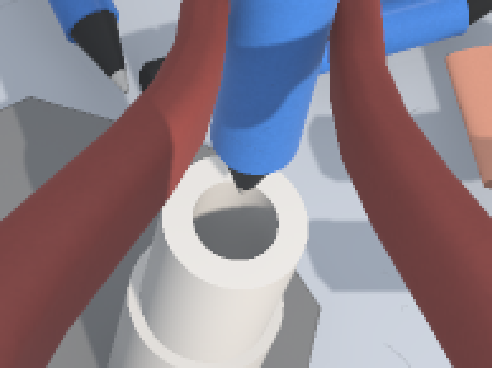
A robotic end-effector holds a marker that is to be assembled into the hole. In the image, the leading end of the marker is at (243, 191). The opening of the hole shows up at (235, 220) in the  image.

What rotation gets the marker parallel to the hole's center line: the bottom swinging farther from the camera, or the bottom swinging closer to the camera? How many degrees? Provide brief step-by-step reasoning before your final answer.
If it were straight, the marker would be seen about 29° from end-on
It's seen about 27° from end-on
Its upper end leans 29 - 27 = 2° closer to the camera, so its bottom points farther from the camera
Final answer: closer, 2 degrees
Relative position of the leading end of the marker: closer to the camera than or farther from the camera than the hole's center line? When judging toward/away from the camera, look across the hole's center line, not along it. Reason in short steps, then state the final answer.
Bottom at (243, 191), hole at (235, 220)
Gap along the axis ≈ 4.1 mm
Pushed straight in, it lands at (238, 204)
Its miss has a component of 15.6 px farther from the camera
Scale that way ≈ 5.81 px/mm
Offset = 15.6 / 5.81 = 2.7 mm
Final answer: farther
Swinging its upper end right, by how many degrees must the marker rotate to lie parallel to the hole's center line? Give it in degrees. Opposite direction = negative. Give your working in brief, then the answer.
Bottom at (243, 191)
30 mm back along its center line: (264, 90)
If it were straight, that would be at (282, 87)
The difference has a component of 15.3 px left
At about 7.54 px/mm, that's 15.3 / 7.54 = 2.0 mm
Its upper end leans asin(2.0 / 30) = 4° that way, so its bottom points right
Final answer: 4
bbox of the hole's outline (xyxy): [192, 181, 278, 260]
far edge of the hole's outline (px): (249, 184)
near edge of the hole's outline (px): (221, 257)
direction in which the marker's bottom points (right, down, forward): [-0.09, 0.55, 0.83]
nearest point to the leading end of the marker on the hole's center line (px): (240, 207)
